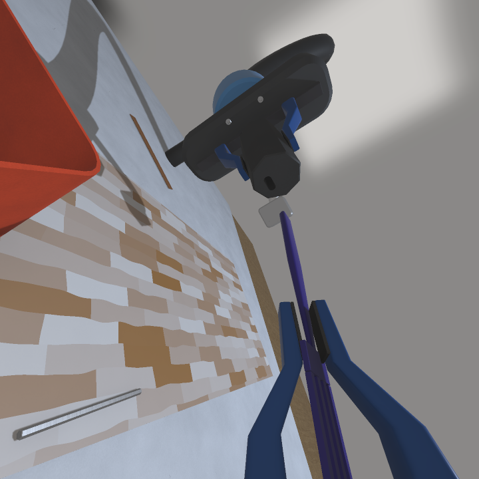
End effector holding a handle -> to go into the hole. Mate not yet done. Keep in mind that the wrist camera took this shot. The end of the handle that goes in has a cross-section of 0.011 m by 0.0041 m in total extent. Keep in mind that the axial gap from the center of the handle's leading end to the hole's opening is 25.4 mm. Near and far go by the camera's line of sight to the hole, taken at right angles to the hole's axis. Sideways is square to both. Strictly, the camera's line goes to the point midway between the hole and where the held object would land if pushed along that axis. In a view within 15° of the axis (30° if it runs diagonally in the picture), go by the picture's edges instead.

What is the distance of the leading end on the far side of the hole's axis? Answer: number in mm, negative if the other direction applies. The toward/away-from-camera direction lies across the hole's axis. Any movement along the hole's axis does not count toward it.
9.7
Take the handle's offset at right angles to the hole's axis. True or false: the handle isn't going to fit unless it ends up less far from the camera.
True
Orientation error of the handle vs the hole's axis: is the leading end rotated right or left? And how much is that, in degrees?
Right, 7°
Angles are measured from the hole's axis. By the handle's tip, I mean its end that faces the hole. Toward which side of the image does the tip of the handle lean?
Right
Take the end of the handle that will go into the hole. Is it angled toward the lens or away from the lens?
Away from the lens
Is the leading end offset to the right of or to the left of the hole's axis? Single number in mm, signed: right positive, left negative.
0.9
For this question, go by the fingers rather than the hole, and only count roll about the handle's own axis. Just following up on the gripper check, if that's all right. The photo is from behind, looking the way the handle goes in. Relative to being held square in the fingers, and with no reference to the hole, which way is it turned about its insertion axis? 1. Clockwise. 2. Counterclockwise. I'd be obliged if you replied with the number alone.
2
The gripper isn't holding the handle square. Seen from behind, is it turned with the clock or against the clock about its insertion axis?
It's turned against the clock.
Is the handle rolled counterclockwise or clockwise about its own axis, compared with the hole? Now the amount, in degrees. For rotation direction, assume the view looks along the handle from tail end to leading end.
Counterclockwise, 3°
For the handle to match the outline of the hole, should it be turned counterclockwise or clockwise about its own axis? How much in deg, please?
Clockwise, 3°
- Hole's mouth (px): (269, 183)
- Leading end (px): (284, 214)
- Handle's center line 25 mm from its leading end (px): (289, 239)
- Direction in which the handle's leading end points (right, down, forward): [0.02, -0.67, 0.74]
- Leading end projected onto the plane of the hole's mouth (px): (275, 193)
